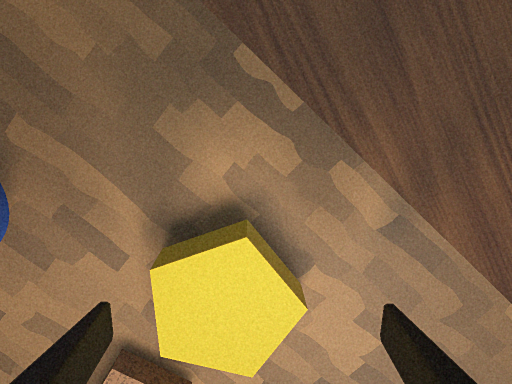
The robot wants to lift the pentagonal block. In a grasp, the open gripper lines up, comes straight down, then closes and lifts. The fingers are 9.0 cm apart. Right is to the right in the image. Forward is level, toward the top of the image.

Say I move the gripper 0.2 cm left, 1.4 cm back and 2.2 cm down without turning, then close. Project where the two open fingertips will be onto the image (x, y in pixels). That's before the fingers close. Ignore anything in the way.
(133, 315) and (354, 317)

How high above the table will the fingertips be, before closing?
1.1 cm

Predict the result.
It's held firmly, and lifts cleanly.
